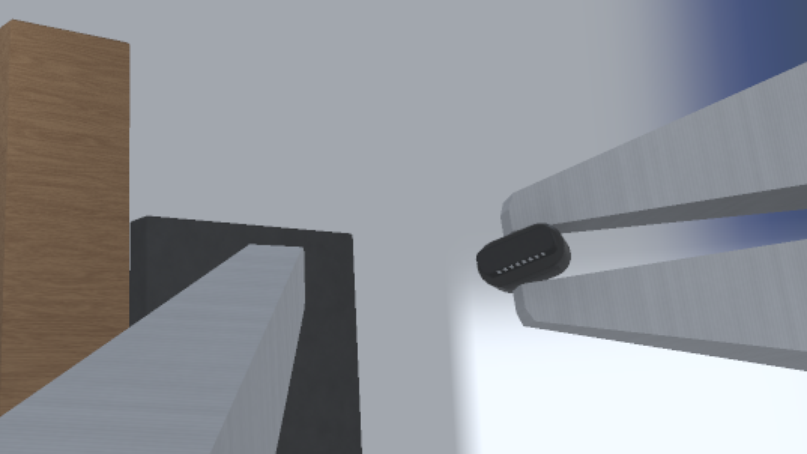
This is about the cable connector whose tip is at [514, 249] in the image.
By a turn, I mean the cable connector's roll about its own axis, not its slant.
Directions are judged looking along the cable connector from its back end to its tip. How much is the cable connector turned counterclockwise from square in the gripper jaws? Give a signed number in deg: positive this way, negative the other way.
-13
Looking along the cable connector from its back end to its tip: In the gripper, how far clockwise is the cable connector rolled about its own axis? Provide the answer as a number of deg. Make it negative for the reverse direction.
13
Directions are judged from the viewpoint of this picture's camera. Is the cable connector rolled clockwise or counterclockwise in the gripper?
counterclockwise
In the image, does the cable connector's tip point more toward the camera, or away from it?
toward
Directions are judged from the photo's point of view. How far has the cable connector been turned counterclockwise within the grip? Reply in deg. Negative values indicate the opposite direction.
13
